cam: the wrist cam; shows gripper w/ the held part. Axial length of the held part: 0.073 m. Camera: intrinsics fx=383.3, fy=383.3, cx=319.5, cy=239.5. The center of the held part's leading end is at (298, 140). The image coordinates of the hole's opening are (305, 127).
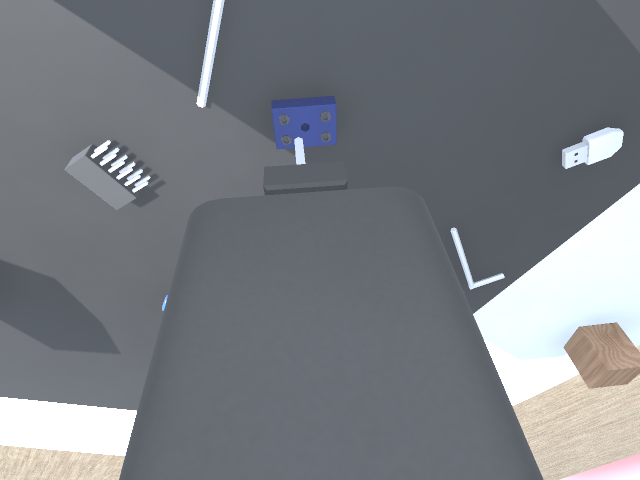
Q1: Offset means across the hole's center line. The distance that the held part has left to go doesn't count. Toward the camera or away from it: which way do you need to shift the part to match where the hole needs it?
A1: Away
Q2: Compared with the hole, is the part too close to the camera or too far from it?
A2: Too close
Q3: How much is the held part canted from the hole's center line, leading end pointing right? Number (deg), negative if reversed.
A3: 0
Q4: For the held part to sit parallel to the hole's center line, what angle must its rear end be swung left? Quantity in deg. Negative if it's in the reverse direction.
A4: 0
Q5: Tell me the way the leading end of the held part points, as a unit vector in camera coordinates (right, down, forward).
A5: [-0.09, -0.69, 0.72]
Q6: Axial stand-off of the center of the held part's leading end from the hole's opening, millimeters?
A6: 22.3 mm
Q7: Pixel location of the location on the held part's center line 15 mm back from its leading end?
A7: (300, 159)
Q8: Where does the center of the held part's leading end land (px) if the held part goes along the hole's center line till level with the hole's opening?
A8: (296, 117)
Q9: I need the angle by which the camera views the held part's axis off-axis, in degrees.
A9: 30 degrees
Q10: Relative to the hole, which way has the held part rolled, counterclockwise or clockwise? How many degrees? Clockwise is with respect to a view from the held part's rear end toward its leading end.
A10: Can't tell exactly from this view: somewhere between 5 degrees clockwise and 25 degrees counterclockwise. I'd look again from closer, or from another side.
